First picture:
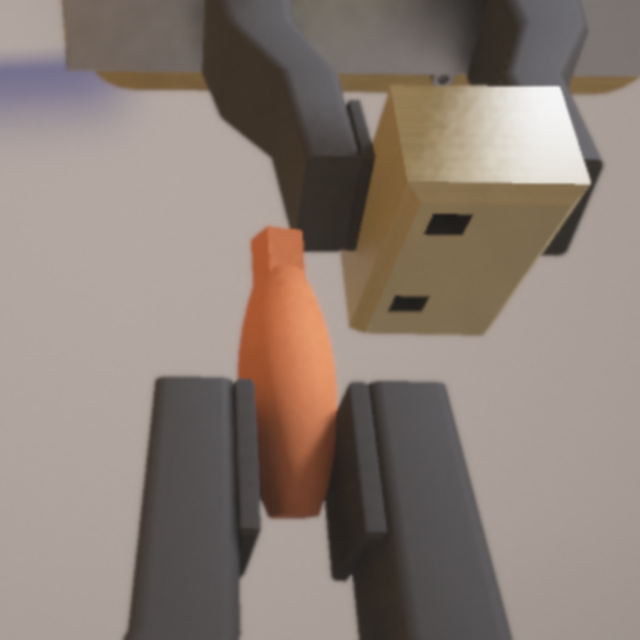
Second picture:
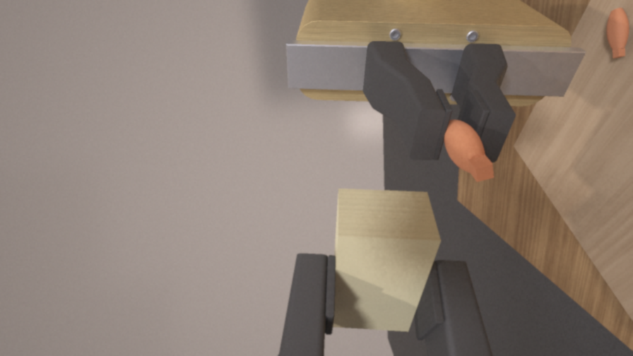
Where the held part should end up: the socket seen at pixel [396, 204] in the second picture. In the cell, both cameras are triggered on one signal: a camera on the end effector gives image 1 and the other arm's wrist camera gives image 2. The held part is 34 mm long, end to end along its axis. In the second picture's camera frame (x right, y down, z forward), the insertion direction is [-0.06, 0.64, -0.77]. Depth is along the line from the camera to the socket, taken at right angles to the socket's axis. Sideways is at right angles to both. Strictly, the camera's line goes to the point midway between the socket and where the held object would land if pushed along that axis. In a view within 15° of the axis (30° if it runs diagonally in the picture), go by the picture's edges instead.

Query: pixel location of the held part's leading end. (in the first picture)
[275, 234]
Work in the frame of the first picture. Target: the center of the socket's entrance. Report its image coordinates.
[448, 224]
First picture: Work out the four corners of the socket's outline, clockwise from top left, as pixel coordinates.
[433, 213], [474, 214], [462, 235], [422, 235]
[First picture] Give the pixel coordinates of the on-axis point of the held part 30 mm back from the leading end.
[291, 483]
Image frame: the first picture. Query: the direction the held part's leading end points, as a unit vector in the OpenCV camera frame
[0.01, -0.91, 0.42]
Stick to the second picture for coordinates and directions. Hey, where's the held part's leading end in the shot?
[484, 173]
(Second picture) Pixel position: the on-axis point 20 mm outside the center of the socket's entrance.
[389, 162]
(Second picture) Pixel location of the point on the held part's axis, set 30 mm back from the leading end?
[452, 132]
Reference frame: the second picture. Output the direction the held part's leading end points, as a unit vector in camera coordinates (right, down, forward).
[-0.03, 0.50, -0.87]
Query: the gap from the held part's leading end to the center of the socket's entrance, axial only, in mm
6.8 mm
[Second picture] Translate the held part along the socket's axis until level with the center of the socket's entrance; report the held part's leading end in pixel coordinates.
[492, 189]
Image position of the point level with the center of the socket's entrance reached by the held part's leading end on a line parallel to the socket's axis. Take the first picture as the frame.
[272, 190]
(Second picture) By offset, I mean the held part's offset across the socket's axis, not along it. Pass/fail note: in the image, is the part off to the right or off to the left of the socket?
Off to the right
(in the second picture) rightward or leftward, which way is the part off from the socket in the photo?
rightward
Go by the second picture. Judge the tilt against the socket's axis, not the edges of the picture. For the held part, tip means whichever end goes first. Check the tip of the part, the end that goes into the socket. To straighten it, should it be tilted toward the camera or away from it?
Away from it
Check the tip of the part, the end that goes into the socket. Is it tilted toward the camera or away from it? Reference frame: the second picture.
Toward the camera
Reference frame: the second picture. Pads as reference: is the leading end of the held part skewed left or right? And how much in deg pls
Right, 1°
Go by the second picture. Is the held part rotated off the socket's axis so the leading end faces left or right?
Right
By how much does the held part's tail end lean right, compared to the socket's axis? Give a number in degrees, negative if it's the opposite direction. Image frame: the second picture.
-5
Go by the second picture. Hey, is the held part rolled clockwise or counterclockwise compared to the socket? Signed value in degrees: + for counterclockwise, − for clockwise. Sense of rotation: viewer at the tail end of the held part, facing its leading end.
-20
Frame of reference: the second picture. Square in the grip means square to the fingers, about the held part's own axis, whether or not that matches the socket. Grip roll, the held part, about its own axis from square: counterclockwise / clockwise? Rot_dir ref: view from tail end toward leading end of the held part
Clockwise
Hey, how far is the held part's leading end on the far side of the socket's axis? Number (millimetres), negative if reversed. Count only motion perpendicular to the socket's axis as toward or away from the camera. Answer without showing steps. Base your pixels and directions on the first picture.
-13.6
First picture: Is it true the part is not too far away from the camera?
Yes
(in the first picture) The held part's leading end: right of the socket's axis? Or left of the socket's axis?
Left
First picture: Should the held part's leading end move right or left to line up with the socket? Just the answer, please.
Right
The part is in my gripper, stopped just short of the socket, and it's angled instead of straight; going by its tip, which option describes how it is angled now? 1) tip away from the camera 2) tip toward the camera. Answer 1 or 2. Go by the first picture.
2
